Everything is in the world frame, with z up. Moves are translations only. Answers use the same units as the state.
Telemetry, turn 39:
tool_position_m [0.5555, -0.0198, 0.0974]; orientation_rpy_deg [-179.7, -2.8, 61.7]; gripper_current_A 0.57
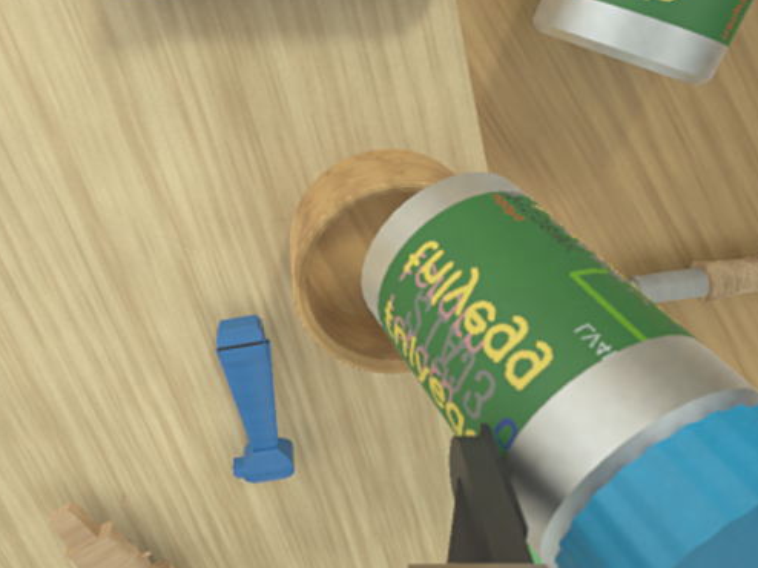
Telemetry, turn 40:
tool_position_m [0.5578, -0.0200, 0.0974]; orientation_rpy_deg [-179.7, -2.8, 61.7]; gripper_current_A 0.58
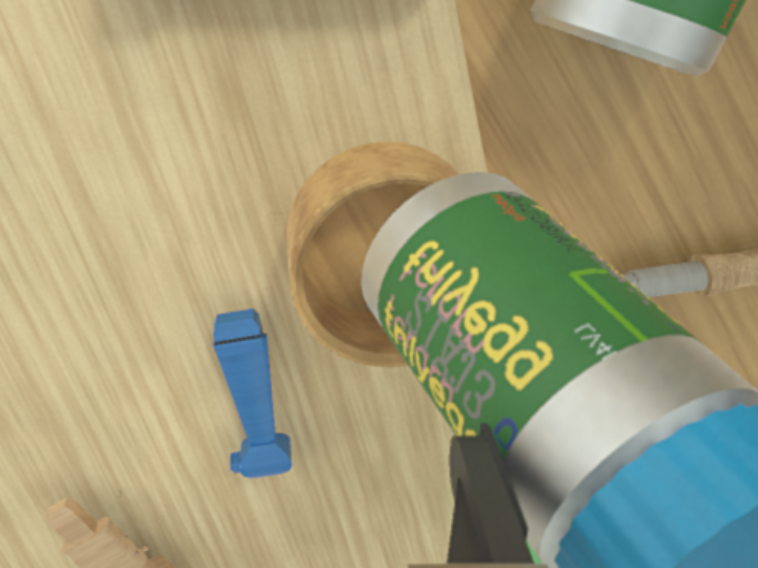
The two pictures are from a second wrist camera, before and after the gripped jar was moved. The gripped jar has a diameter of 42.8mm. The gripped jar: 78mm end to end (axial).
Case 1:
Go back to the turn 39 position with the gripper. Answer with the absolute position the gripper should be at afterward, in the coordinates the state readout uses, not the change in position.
[0.5555, -0.0198, 0.0974]
